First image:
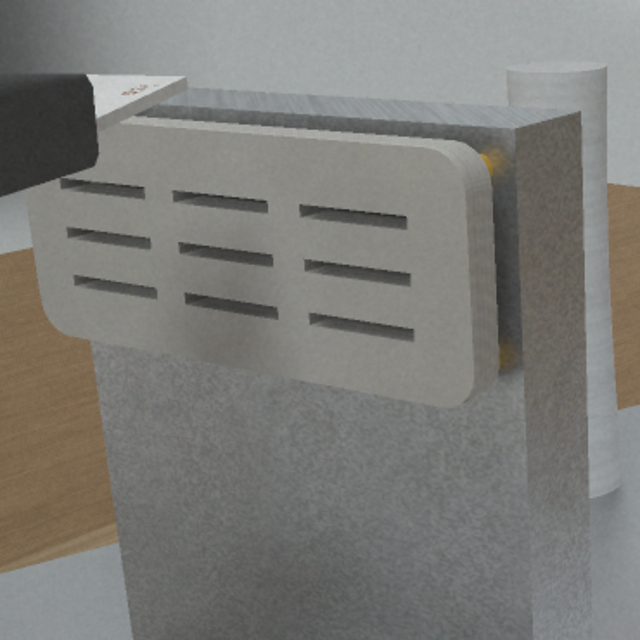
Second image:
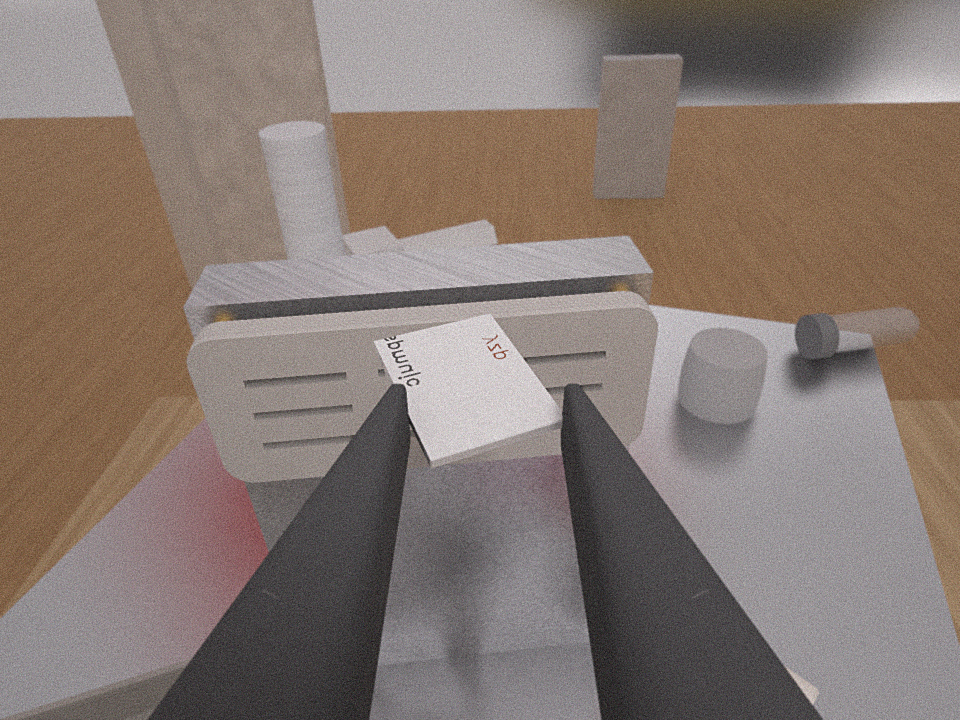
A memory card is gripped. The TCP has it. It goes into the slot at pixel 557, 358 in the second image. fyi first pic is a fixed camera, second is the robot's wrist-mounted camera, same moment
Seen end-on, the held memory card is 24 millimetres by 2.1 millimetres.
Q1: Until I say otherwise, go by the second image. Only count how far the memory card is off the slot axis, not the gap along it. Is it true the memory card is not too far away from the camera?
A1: Yes

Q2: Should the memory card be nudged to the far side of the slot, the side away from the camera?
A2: Yes

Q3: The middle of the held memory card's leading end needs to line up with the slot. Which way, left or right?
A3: right

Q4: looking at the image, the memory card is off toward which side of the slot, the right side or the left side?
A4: the left side

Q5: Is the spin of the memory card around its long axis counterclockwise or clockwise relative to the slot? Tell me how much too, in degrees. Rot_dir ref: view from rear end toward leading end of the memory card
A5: 1.7 deg clockwise

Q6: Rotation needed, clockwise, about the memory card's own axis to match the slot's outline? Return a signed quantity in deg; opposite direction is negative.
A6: -1.7

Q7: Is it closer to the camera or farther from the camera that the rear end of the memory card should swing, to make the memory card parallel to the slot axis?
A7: closer

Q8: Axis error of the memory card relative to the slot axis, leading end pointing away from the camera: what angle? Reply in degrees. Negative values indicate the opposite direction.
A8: -8.5

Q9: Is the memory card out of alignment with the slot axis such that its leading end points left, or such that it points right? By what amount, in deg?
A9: 16.2 deg left

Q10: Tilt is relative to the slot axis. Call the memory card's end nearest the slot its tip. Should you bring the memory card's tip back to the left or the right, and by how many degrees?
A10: The right, 16.2°
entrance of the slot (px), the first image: (352, 216)
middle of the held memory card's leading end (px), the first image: (123, 81)
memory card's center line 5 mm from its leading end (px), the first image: (108, 87)
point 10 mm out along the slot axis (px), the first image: (314, 228)
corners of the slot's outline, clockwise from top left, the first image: (299, 204), (406, 216), (407, 230), (300, 217)
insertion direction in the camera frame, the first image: [0.53, -0.30, 0.79]
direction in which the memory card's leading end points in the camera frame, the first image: [0.25, -0.42, 0.87]
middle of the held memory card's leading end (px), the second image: (433, 330)
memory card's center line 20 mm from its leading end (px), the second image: (472, 395)
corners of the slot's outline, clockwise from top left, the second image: (508, 358), (606, 350), (605, 358), (508, 366)
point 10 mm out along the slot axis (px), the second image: (565, 383)
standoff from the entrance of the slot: 21.5 mm
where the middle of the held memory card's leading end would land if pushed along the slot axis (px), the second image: (429, 278)
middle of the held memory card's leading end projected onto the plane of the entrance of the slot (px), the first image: (214, 66)
